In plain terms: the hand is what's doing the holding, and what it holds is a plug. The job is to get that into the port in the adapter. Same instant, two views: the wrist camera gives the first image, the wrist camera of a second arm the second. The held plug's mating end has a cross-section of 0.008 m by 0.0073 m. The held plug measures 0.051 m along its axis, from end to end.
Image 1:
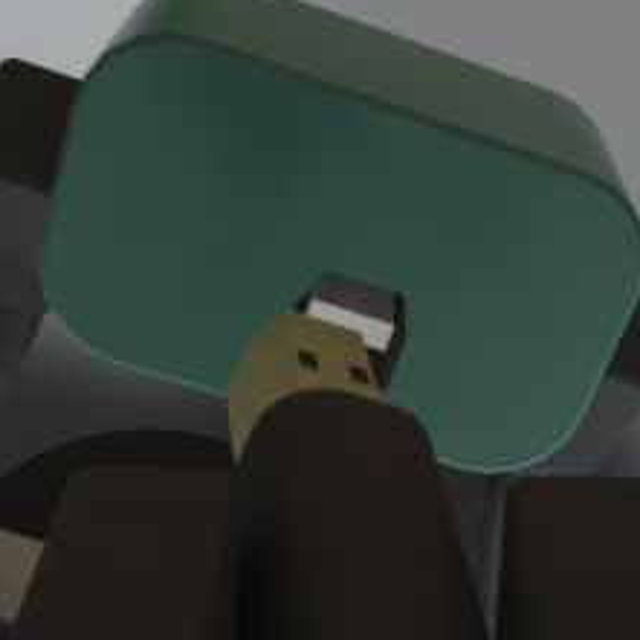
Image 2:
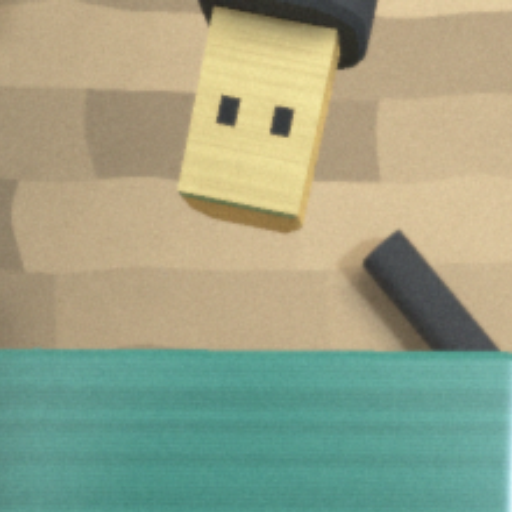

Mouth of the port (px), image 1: (348, 329)
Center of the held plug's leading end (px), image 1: (301, 361)
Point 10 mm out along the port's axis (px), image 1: (345, 389)
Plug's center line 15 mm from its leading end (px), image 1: (329, 506)
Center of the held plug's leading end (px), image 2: (243, 217)
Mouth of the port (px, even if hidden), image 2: (294, 368)
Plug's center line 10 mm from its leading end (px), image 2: (274, 65)
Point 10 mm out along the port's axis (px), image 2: (295, 217)
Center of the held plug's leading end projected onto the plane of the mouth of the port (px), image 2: (242, 370)
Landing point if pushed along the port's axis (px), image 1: (308, 301)
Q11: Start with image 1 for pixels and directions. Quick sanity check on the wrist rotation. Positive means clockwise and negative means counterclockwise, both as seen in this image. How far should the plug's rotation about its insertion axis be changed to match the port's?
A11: -5.3°
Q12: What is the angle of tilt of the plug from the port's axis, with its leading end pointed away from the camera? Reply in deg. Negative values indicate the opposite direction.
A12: -8.7
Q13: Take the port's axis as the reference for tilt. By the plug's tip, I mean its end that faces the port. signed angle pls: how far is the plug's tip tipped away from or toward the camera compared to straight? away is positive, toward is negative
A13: -8.7°
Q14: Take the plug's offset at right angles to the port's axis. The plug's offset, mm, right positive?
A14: -3.1 mm
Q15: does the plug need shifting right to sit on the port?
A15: yes
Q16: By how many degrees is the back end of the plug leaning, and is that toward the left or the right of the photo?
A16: 10.1°, toward the right.
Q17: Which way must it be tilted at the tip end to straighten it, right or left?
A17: right
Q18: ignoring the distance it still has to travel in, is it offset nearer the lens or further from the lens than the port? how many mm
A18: nearer the lens, 1.9 mm
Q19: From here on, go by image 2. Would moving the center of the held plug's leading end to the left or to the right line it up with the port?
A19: Right
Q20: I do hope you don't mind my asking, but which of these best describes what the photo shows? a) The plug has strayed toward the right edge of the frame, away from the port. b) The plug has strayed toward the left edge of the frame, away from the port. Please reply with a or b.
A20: b
